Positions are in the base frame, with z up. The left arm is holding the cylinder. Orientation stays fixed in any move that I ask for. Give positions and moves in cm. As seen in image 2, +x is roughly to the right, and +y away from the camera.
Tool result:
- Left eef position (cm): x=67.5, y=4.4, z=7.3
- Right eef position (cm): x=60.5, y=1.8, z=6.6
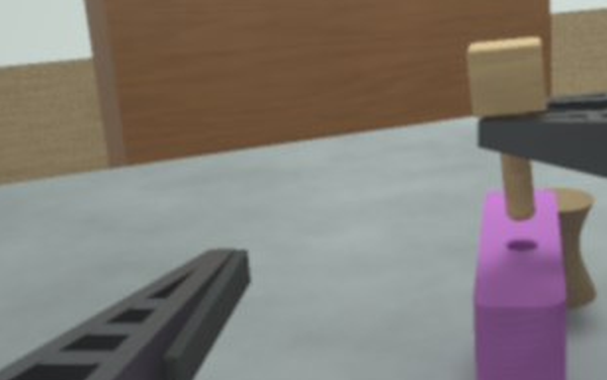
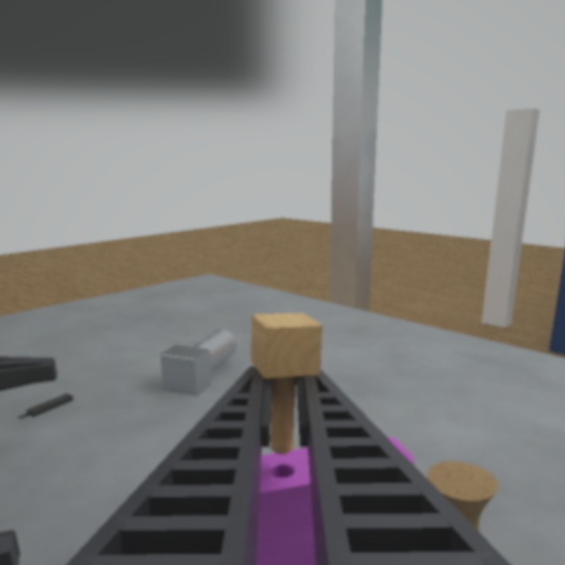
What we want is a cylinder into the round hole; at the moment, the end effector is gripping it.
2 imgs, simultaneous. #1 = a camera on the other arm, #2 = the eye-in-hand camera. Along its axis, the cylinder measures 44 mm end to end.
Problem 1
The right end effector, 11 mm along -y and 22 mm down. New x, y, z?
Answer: x=60.5, y=0.7, z=4.4
